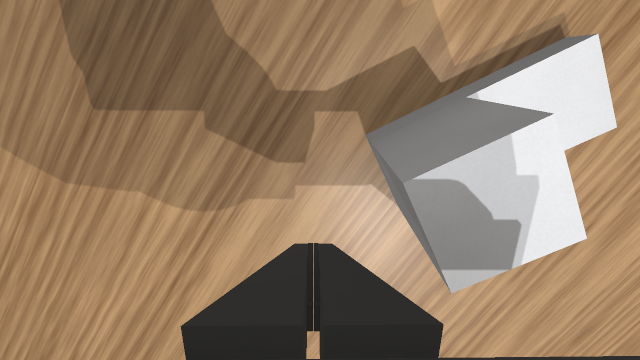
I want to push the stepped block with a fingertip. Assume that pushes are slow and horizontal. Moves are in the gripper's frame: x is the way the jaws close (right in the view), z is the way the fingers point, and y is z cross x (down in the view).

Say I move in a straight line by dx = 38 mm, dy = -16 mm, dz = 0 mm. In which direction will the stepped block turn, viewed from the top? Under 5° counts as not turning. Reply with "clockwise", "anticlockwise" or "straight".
straight

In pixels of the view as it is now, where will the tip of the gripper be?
[434, 208]

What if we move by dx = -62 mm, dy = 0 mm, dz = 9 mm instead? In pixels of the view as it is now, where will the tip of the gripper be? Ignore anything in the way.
[132, 240]

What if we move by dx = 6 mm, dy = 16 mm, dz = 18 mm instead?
[327, 265]

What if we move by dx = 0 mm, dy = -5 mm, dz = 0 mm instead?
[314, 241]

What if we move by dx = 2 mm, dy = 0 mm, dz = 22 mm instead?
[317, 223]

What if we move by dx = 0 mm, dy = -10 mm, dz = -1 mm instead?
[313, 229]
